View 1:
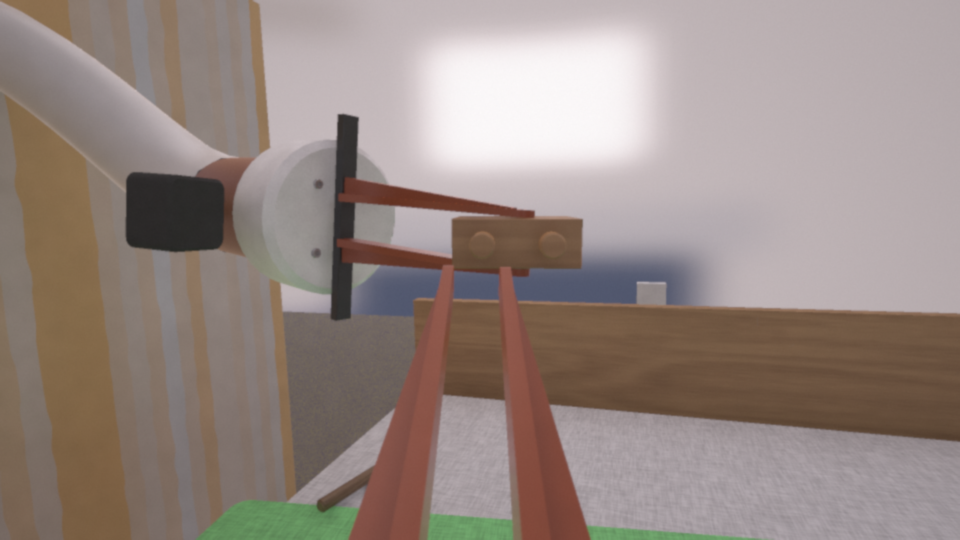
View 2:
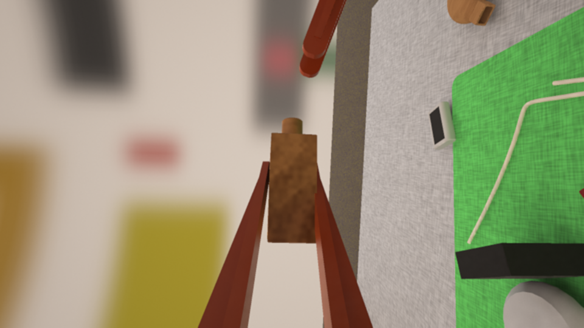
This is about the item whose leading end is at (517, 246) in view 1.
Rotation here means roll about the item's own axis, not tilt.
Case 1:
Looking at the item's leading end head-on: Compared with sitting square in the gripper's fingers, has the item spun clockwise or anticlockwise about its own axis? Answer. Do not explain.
Anticlockwise
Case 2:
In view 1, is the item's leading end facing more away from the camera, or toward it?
Toward
